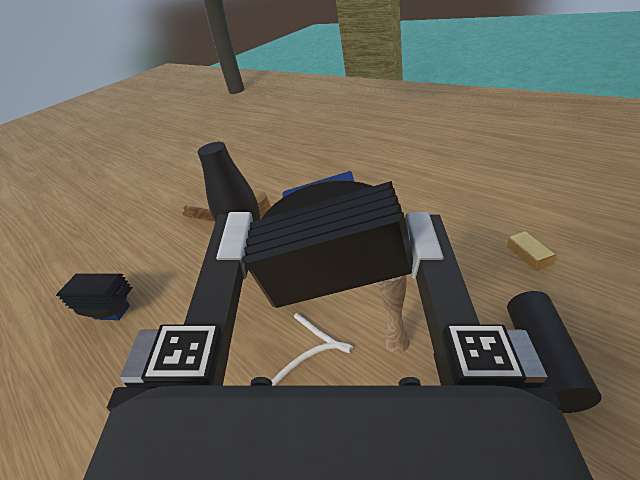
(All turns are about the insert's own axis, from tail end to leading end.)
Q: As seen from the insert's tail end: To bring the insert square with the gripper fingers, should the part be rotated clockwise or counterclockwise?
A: Clockwise
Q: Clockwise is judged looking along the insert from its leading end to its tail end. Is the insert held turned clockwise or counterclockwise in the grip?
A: Clockwise
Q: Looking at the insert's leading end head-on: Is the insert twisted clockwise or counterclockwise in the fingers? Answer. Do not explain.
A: Clockwise
